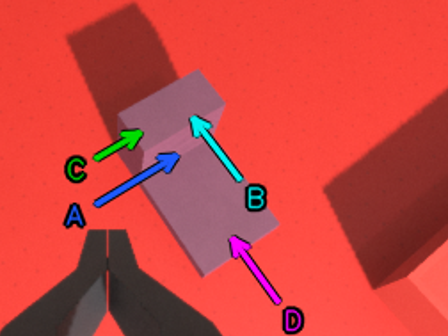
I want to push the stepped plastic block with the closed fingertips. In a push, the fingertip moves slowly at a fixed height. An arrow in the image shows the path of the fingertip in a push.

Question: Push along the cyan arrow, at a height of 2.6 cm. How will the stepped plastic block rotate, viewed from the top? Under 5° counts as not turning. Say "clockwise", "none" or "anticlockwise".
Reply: anticlockwise
